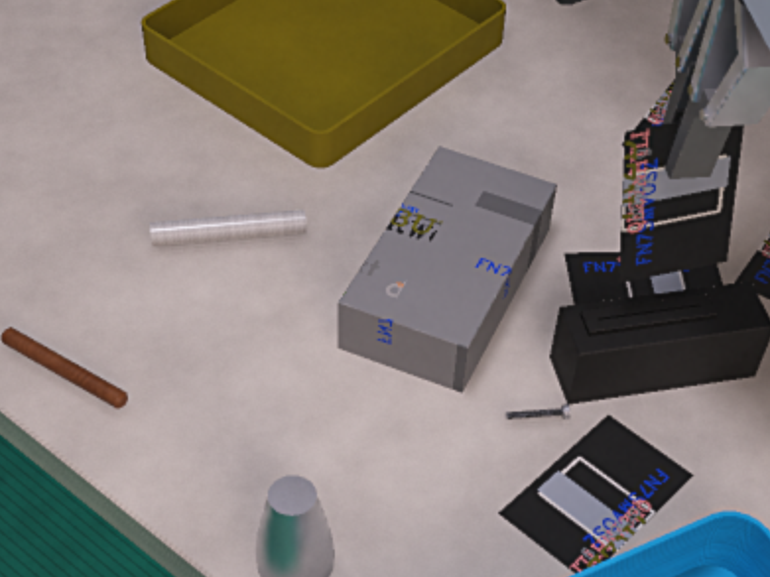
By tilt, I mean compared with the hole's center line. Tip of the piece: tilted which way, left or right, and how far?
9° to the right

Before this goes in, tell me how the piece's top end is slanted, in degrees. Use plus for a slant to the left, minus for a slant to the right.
+9°

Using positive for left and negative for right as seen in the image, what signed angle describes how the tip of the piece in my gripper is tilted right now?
-9°

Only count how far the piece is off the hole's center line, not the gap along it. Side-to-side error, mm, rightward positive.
5.5 mm
